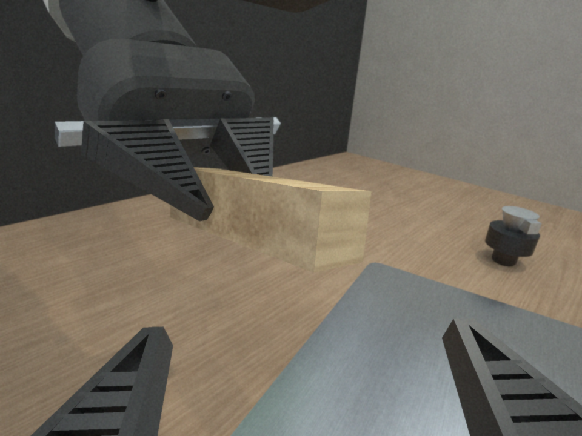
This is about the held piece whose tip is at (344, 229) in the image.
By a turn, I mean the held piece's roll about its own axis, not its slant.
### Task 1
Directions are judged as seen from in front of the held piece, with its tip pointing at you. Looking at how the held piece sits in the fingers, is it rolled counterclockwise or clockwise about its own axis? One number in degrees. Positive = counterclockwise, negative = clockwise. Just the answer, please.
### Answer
-9
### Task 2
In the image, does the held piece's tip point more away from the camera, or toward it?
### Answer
Toward
